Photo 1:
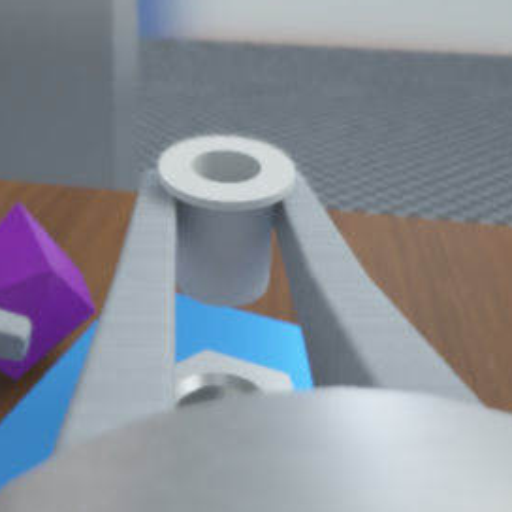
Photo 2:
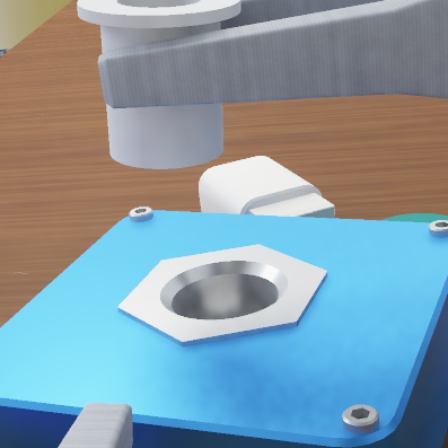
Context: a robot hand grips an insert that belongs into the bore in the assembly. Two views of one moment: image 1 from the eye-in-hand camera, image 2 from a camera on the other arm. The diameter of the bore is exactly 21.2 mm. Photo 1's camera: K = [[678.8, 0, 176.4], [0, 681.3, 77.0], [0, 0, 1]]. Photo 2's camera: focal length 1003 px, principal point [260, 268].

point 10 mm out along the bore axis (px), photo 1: [220, 373]
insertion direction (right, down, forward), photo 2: [0.09, 0.90, 0.43]
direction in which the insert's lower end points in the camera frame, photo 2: [0.01, 0.91, 0.42]
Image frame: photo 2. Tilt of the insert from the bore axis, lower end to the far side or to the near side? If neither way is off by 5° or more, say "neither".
neither
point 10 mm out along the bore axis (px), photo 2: [218, 242]
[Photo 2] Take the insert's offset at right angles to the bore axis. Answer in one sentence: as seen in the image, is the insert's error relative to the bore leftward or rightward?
Its error is leftward.
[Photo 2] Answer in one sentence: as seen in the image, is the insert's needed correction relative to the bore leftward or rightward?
Its needed correction is rightward.
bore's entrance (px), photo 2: [223, 288]
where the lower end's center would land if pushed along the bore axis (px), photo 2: [187, 293]
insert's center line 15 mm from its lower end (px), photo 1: [224, 216]
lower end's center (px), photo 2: [167, 150]
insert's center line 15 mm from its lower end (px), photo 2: [162, 68]
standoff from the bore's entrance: 29.4 mm
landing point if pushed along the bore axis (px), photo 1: [217, 388]
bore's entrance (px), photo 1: [219, 411]
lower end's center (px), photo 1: [221, 275]
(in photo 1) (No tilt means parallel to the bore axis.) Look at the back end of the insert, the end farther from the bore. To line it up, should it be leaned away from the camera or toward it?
Away
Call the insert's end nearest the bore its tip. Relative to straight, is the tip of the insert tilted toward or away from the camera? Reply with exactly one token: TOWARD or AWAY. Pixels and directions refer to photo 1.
AWAY
